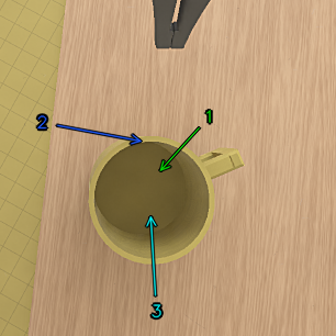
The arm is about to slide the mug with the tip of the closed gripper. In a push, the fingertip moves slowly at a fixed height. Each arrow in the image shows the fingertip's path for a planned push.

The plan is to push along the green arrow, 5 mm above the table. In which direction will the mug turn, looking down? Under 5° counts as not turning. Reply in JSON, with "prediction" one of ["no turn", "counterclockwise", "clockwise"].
{"prediction": "no turn"}
